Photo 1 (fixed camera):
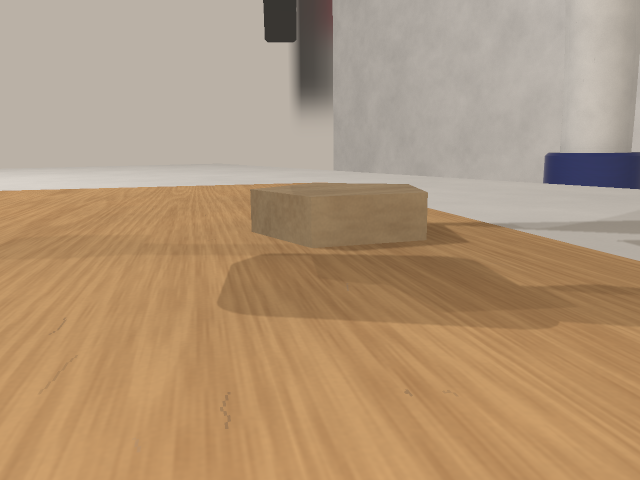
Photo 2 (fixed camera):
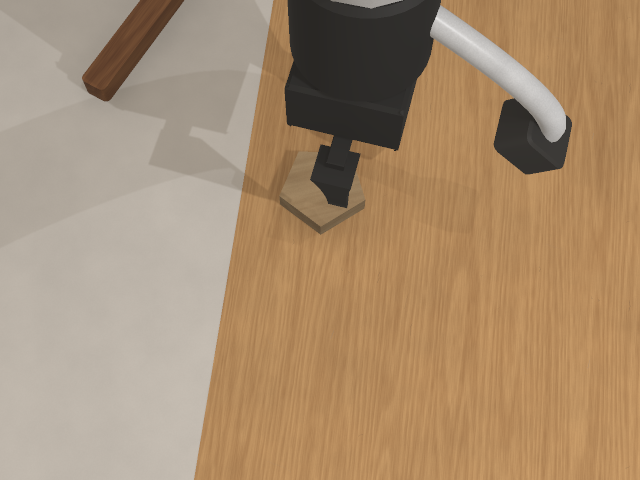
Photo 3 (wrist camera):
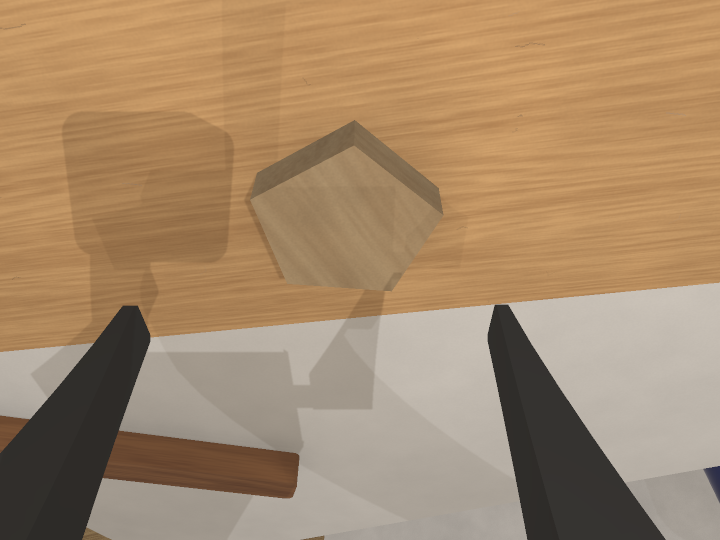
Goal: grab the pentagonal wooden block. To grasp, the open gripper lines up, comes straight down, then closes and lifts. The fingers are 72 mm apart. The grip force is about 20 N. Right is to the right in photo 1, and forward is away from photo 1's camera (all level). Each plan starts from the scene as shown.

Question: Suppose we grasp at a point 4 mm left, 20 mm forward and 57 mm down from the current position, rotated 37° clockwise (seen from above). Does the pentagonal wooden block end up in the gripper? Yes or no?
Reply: Yes

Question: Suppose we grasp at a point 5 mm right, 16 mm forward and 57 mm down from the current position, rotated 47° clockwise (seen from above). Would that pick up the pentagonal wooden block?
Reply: Yes.

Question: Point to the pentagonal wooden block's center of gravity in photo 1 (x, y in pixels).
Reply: (342, 209)

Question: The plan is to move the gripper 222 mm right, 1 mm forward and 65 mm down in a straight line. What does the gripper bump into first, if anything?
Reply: The hammer

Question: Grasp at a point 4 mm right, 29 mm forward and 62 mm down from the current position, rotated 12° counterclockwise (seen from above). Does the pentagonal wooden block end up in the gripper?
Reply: No.

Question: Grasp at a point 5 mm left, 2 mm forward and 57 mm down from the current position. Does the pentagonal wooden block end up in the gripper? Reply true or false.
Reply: false
